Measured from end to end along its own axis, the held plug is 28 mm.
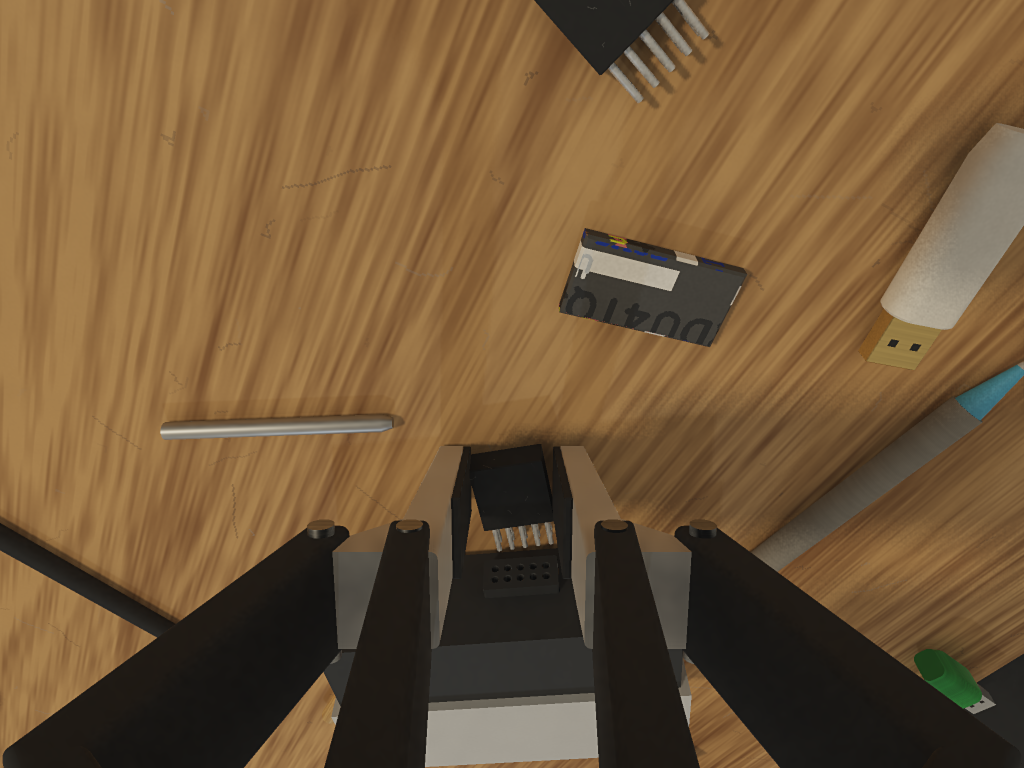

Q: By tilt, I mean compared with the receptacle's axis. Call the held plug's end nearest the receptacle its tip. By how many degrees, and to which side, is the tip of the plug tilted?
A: 4° to the right
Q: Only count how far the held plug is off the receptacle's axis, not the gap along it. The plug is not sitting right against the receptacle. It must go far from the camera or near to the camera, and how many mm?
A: Near to the camera, by 3 mm.
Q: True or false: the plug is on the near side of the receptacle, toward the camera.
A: False
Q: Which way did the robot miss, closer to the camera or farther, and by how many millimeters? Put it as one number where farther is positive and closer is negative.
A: +3 mm
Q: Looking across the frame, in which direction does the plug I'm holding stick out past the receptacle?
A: To the right.
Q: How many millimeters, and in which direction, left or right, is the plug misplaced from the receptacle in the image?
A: 3 mm, right
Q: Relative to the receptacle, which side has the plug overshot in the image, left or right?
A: Right
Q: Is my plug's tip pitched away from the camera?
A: No.
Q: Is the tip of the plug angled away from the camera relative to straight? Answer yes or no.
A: no
